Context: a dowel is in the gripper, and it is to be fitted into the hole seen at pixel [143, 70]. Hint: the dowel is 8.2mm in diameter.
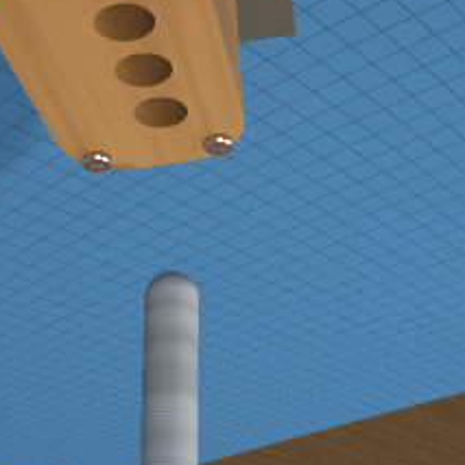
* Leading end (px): [171, 273]
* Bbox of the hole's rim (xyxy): [115, 53, 172, 86]
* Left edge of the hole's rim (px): [114, 71]
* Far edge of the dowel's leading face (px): [171, 279]
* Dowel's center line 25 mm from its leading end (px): [169, 429]
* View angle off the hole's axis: 52 degrees
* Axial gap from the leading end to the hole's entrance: 35.1 mm
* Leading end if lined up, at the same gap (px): [145, 257]
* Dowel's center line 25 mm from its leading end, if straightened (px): [176, 429]
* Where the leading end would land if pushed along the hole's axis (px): [167, 90]
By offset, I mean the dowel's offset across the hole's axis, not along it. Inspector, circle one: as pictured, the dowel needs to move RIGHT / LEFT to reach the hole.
Left
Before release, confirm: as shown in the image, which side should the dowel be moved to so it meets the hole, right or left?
Left
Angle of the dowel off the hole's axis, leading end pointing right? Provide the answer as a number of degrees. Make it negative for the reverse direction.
2
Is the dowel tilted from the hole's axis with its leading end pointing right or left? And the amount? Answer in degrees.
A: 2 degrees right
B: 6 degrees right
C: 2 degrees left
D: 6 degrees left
A
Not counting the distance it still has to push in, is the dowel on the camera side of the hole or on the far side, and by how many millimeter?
On the far side, 5.9 mm.
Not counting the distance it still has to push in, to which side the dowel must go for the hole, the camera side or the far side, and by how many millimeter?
To the camera side, 5.9 mm.
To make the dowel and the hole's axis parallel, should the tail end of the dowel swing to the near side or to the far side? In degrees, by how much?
0 degrees
